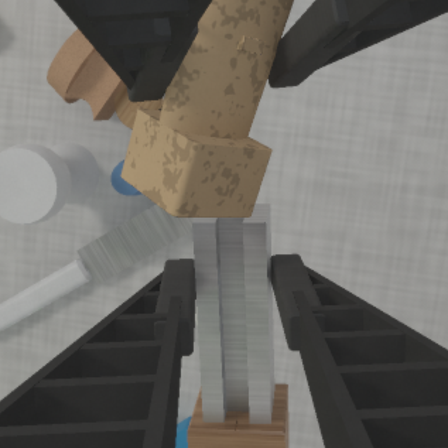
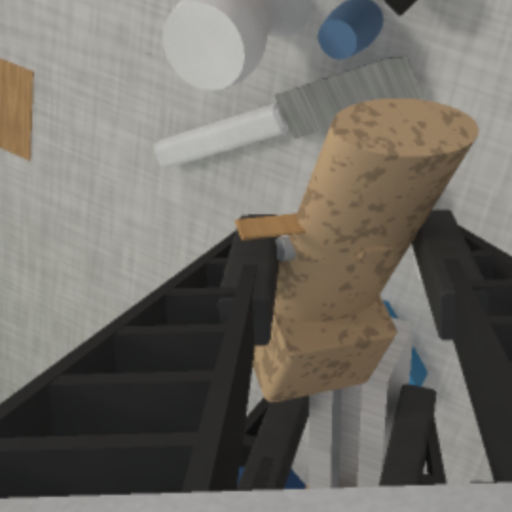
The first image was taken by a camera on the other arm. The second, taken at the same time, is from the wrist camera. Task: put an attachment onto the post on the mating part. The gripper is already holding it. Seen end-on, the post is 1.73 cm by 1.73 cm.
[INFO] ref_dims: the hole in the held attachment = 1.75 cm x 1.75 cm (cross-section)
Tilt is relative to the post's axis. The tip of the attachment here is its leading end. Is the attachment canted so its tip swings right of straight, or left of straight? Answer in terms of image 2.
Left
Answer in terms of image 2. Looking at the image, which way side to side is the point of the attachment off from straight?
Left
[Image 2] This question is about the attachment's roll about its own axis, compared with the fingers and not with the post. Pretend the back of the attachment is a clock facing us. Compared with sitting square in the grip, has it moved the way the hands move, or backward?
It has moved backward, 22°.
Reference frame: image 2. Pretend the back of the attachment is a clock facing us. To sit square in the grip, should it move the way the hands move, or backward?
It should move the way the hands move, 22°.
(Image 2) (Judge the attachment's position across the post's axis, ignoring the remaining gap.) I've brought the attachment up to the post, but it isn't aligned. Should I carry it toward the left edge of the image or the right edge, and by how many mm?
The right edge, 13.0 mm
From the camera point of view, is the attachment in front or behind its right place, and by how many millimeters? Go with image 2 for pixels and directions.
In front, 8.2 mm
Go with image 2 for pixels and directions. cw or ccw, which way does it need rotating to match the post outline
cw
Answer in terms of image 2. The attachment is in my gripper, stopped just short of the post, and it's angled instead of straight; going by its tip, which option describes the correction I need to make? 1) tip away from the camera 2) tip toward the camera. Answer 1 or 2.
2
